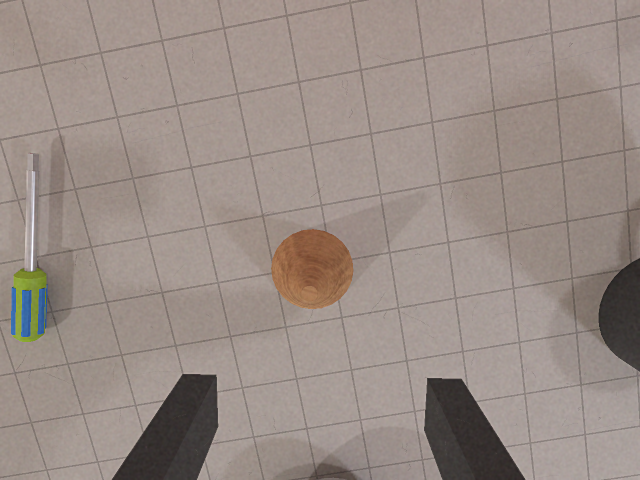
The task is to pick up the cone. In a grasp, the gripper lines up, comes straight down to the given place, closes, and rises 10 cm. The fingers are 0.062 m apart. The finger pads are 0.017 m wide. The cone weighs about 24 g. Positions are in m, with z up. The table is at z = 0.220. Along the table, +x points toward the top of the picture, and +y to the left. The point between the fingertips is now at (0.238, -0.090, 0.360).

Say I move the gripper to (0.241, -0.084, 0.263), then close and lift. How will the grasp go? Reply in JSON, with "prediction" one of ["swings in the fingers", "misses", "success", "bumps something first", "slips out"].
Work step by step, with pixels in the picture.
Open fingertips: (251, 292) and (370, 294)
Their height above the table: 0.043 m
Way in: clear.
The fingers overlap it by 0.007 m from their tips.
Width at the pads: 0.011 m
Once gripped, the pads press on it about 25° from head-on.
Weight: about 24 g
Center of mass: (311, 275), 0.000 m horizontally from the middle of where it's gripped
The pads can hold that.
Answer: {"prediction": "success"}
